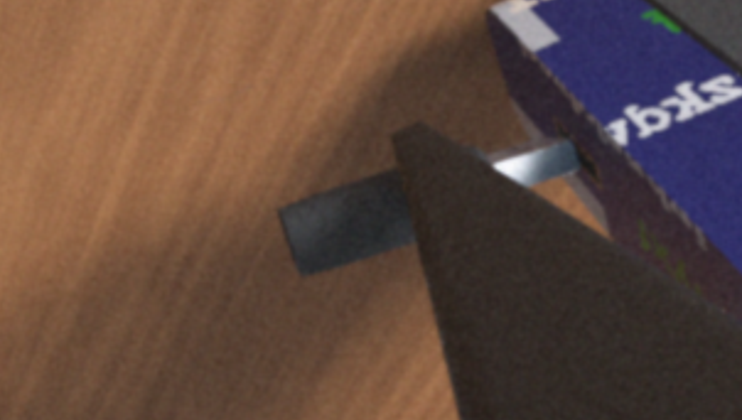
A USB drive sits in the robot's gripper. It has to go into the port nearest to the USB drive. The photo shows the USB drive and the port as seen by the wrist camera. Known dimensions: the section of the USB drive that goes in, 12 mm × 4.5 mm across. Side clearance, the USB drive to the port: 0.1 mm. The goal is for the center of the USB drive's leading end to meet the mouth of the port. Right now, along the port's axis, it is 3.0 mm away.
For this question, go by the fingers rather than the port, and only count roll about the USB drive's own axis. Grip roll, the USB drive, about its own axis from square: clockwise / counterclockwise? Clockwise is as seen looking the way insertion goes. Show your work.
Across its tip, its midline runs from [555, 137] to [566, 167]
Square in the fingers, that would run from [558, 139] to [563, 165]
So it's rolled about 24° counterclockwise
Answer: counterclockwise
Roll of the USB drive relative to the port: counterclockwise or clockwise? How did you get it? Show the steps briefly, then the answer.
Across its tip, its midline runs from [555, 137] to [566, 167]
Matched to the port, that would run from [559, 140] to [561, 164]
So it's rolled about 34° counterclockwise
Answer: counterclockwise
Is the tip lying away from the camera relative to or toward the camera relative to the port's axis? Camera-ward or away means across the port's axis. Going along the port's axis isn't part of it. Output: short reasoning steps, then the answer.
Tip at [560, 152], port at [577, 152]
Gap along the axis ≈ 3.0 mm
Pushed straight in, it lands at [580, 144]
Its miss has a component of 6.0 px toward the camera
Scale that way ≈ 1.62 px/mm
Offset = 6.0 / 1.62 = 3.7 mm
Answer: toward
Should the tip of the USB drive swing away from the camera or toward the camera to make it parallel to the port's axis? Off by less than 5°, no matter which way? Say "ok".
toward
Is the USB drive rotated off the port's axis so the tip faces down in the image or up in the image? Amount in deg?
down, 5°
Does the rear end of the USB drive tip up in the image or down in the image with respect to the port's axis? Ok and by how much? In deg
up, 5°
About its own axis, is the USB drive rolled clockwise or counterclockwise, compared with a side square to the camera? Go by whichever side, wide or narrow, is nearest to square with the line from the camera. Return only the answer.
clockwise
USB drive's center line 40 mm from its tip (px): [300, 238]
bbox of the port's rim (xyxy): [555, 118, 601, 188]
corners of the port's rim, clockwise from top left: [555, 118], [595, 165], [601, 188], [561, 141]
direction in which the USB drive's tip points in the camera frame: [0.95, -0.31, 0.00]
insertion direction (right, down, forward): [0.91, -0.41, -0.09]
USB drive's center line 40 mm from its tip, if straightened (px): [309, 260]
